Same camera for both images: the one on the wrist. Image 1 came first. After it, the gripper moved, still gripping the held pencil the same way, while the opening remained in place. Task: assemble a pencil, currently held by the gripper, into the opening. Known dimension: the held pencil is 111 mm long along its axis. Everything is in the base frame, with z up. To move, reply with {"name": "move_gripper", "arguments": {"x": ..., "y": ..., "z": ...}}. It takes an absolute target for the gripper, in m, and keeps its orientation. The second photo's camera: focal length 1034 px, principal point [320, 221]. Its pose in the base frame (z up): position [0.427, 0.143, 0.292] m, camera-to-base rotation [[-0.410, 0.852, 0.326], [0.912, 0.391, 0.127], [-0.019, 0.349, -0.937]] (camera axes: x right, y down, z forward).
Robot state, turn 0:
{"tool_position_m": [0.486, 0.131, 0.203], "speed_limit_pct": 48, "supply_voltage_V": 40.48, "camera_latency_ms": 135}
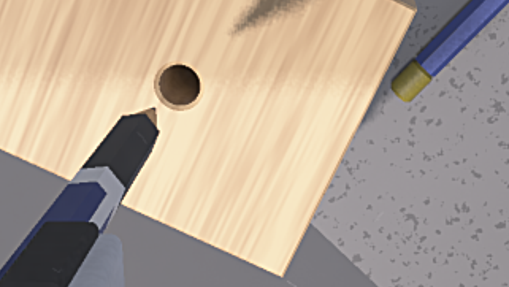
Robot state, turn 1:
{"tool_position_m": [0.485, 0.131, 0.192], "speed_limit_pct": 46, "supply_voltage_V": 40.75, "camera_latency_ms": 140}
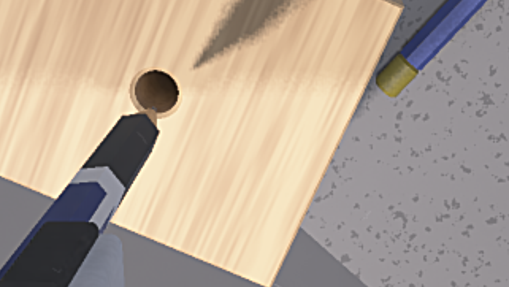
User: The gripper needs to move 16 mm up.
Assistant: {"name": "move_gripper", "arguments": {"x": 0.485, "y": 0.131, "z": 0.208}}
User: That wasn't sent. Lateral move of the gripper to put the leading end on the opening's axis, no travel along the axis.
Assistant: {"name": "move_gripper", "arguments": {"x": 0.485, "y": 0.129, "z": 0.192}}
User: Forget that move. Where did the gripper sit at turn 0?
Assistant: [0.486, 0.131, 0.203]
